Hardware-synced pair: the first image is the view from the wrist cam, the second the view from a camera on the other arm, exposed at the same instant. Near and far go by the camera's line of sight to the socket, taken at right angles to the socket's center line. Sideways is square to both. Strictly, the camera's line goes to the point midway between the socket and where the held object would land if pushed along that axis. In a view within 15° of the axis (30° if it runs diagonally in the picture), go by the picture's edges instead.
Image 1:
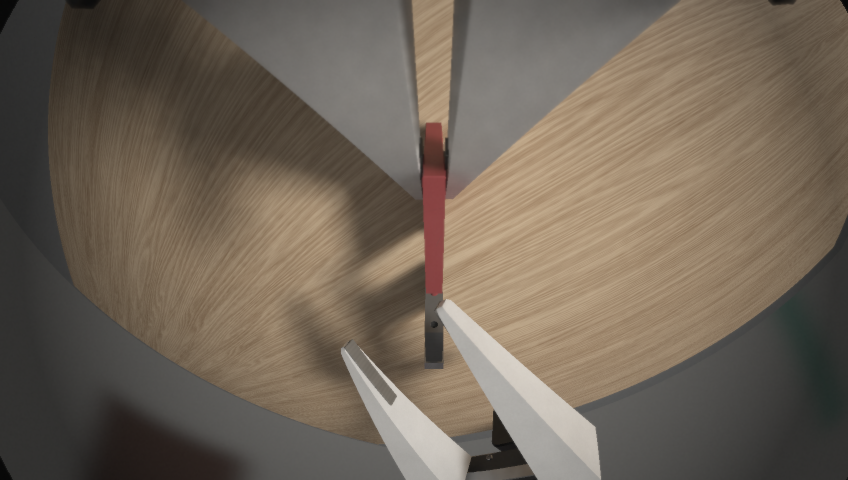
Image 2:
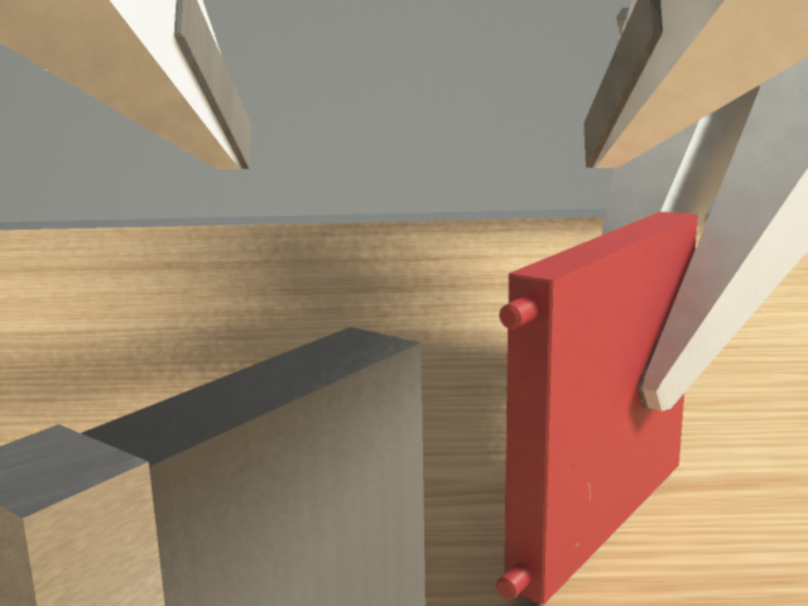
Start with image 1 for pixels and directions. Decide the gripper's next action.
It's lined up and straight, so slide it straight in.
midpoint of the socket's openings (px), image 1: x=434, y=293
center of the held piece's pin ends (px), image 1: x=434, y=260
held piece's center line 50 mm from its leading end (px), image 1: x=433, y=184
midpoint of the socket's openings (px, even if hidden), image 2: x=390, y=543
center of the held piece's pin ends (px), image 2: x=506, y=460
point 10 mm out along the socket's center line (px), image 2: x=433, y=512
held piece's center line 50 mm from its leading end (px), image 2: x=633, y=369
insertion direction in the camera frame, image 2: [-0.61, 0.24, -0.76]
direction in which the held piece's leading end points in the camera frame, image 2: [-0.61, 0.24, -0.76]
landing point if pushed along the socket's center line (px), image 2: x=390, y=544
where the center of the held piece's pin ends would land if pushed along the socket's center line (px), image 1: x=434, y=292

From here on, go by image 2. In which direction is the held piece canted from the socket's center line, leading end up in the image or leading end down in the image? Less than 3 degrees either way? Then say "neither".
neither
